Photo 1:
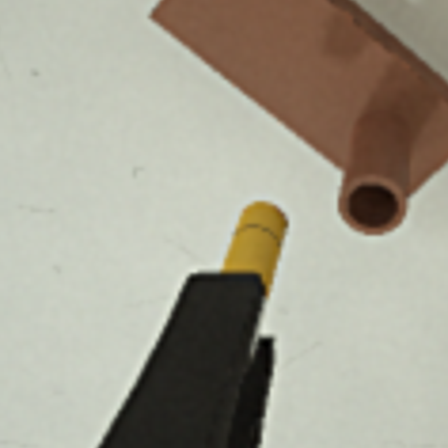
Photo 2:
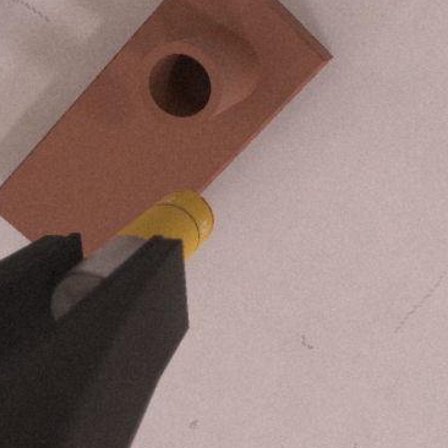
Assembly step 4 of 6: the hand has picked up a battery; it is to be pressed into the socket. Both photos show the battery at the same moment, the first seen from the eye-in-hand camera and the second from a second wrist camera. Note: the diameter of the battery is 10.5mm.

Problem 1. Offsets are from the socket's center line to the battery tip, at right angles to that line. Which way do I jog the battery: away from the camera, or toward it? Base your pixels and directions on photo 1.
toward
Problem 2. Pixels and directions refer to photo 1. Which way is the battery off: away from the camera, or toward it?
away
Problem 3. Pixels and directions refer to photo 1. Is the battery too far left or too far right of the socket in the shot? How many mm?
Left, 22.0 mm
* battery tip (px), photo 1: [264, 221]
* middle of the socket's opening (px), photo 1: [372, 205]
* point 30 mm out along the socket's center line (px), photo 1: [361, 289]
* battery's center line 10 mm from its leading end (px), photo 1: [255, 247]
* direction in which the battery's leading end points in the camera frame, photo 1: [-0.01, -0.53, 0.85]
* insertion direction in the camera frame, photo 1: [-0.01, -0.53, 0.85]
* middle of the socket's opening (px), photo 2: [179, 85]
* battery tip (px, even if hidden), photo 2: [186, 217]
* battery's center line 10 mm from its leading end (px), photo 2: [168, 233]
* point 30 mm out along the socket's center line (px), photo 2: [116, 111]
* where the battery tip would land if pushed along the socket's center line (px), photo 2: [193, 211]
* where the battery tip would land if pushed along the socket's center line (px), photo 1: [267, 210]
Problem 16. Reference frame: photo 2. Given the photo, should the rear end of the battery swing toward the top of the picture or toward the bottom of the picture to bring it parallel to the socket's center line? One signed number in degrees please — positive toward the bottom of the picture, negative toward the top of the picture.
0
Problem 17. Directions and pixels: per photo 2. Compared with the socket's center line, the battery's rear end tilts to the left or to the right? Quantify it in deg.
0 deg
